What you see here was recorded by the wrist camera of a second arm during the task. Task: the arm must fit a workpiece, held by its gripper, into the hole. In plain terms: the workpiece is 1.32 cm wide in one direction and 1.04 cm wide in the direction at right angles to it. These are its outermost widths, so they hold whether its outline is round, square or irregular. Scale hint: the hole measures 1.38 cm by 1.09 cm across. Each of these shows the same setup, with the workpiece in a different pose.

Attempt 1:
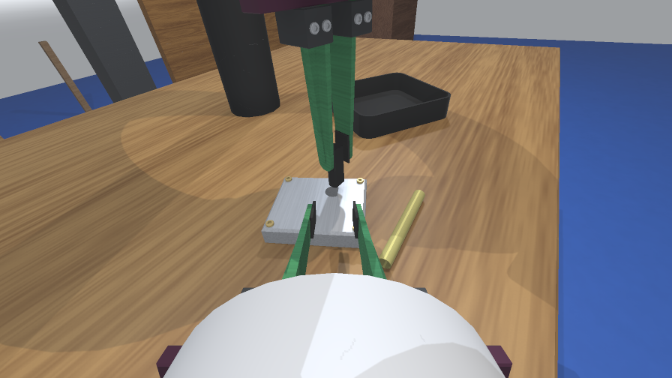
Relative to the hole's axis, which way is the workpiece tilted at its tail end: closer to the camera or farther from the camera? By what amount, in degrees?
3° farther
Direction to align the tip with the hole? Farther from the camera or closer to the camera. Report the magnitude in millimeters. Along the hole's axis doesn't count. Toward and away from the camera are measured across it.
0.7 mm farther
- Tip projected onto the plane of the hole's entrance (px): (337, 191)

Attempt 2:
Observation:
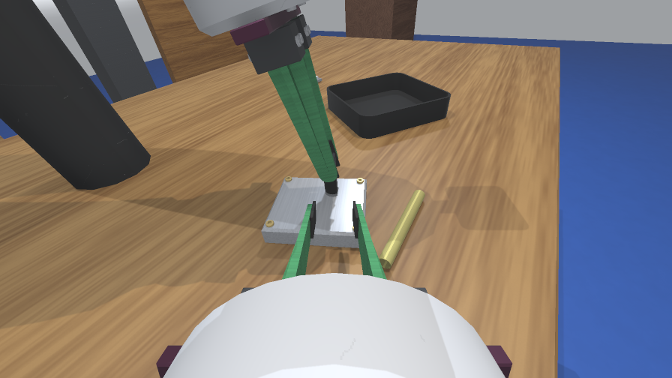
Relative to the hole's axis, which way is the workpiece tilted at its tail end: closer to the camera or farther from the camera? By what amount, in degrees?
5° closer
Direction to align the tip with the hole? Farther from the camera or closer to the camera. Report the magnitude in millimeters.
0.0 mm
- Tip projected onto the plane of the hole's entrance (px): (333, 191)

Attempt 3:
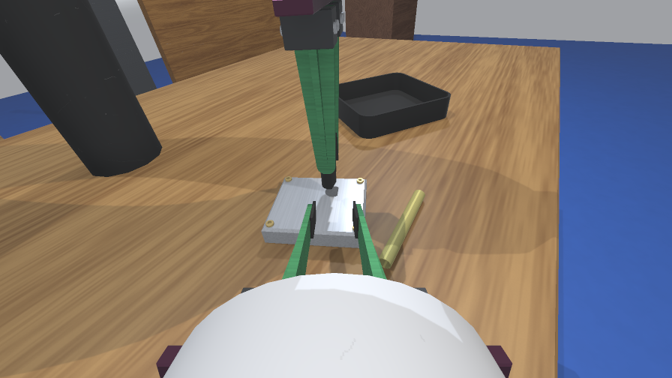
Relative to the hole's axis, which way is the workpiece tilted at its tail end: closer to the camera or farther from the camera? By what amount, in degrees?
3° farther
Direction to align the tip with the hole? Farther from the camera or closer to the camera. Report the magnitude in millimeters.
1.0 mm farther
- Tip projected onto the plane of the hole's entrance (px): (330, 192)
